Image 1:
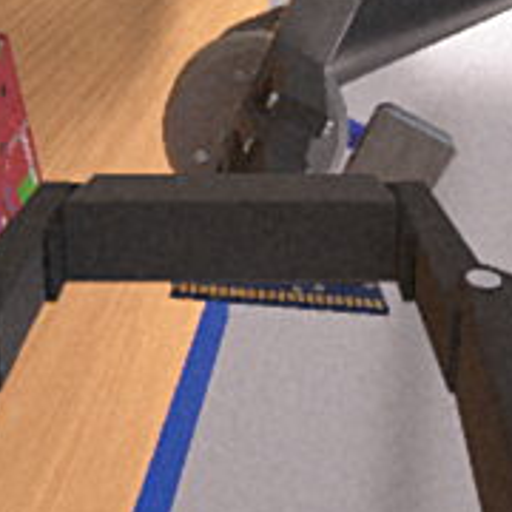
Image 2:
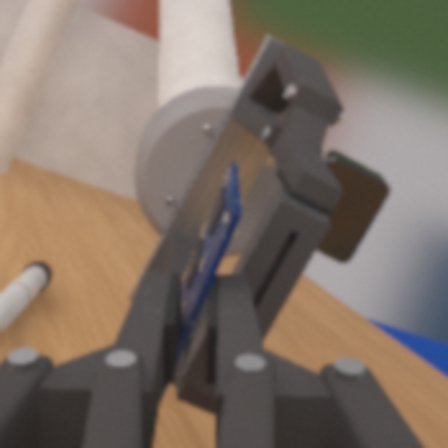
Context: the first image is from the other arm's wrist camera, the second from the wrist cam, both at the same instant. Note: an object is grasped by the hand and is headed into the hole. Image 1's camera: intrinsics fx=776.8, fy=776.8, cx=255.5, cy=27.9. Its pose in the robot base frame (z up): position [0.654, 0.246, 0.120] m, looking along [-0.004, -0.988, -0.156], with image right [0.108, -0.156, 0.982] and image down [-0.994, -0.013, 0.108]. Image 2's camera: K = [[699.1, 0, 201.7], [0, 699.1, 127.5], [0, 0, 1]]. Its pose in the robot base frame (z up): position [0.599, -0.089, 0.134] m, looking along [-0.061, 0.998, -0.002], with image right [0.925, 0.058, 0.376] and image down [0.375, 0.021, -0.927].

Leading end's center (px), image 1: (279, 304)
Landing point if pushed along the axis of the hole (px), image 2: (202, 239)
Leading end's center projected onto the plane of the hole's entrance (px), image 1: (280, 307)
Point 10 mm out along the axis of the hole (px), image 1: (235, 197)
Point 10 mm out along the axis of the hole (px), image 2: (251, 320)
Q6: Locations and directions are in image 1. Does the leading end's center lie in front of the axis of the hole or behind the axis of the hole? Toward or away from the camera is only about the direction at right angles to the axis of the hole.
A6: Behind
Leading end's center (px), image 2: (201, 240)
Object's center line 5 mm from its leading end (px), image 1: (278, 293)
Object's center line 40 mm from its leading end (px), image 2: (195, 312)
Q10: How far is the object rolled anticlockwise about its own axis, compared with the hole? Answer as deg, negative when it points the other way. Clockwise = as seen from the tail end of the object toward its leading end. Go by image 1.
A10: 6
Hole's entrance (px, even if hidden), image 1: (234, 208)
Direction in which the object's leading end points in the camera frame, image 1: [0.03, 0.12, -0.99]
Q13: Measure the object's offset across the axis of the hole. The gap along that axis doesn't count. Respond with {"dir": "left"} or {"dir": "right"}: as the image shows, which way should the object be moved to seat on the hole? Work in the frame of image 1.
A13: {"dir": "left"}
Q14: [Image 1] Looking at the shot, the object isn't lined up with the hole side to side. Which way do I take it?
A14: Left
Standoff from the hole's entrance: 2 mm
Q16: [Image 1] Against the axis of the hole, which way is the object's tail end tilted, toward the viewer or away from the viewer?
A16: Toward
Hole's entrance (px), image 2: (253, 305)
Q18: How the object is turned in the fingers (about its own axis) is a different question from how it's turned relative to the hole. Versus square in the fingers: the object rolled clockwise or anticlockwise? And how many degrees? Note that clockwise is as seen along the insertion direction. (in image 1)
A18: Clockwise, 21 deg
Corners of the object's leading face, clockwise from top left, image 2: (231, 162), (237, 164), (173, 315), (167, 313)
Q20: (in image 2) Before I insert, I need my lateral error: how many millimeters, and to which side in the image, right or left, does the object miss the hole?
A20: 17 mm, left
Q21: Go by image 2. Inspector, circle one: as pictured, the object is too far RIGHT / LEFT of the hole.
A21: Left
